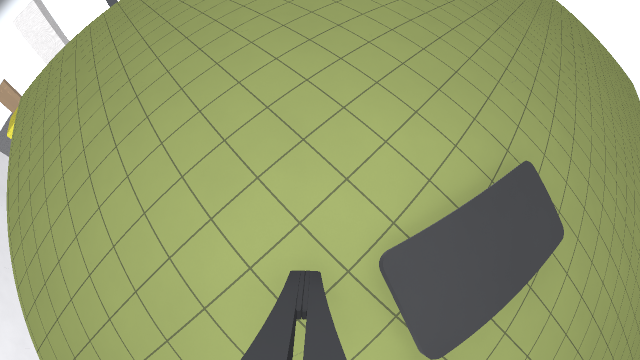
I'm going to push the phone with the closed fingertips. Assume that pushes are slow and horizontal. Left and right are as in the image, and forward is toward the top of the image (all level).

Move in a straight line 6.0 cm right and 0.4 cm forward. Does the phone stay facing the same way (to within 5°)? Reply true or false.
true

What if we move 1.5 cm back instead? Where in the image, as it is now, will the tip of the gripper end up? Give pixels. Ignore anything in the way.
[305, 305]
